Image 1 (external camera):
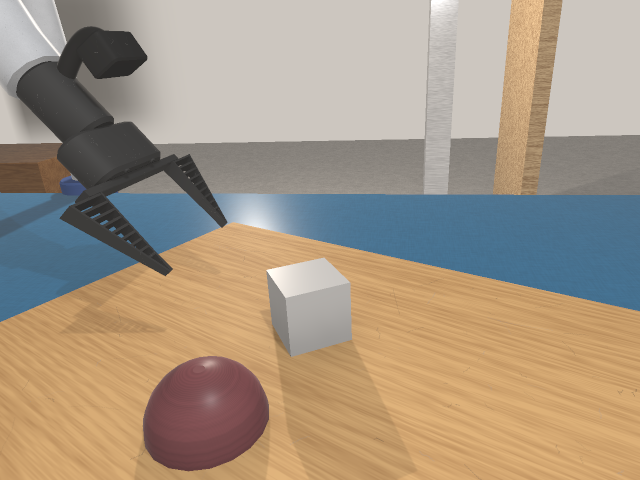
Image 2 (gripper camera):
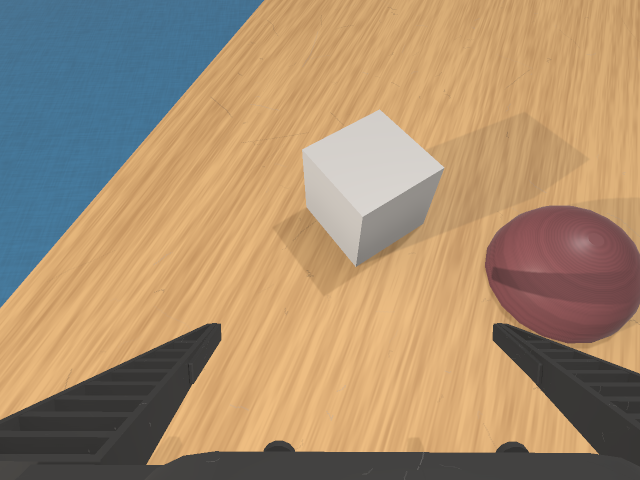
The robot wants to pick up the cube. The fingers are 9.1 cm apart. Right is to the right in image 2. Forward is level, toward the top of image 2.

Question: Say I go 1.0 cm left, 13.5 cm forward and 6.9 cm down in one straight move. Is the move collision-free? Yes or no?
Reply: No
